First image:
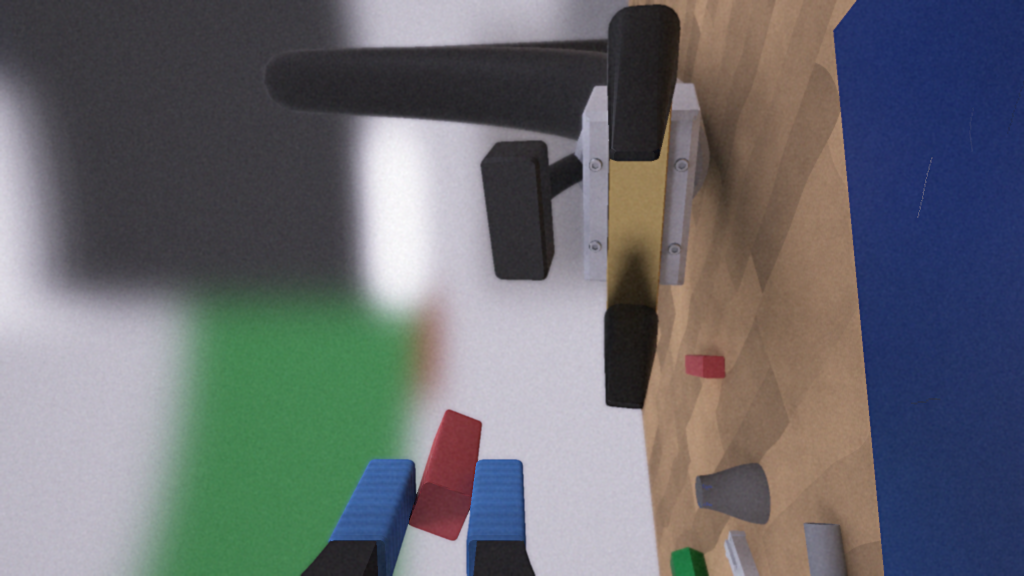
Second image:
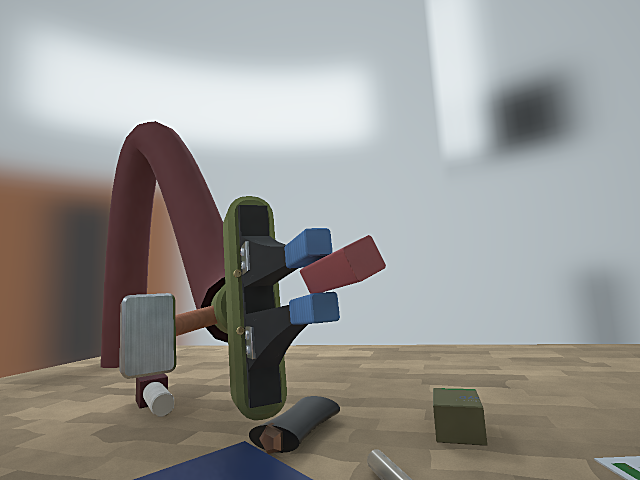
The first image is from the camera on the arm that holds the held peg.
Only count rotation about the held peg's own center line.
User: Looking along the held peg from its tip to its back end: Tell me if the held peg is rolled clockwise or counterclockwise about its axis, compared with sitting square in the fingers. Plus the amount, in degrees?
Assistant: Counterclockwise, 22°
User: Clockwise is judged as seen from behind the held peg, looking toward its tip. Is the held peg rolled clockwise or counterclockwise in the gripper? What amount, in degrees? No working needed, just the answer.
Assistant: Clockwise, 22°
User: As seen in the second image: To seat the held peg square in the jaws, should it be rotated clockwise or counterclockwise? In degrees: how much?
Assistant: Clockwise, 22°
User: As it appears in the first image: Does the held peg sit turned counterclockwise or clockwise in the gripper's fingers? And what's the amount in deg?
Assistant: Clockwise, 22°
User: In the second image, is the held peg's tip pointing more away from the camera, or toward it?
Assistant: Toward
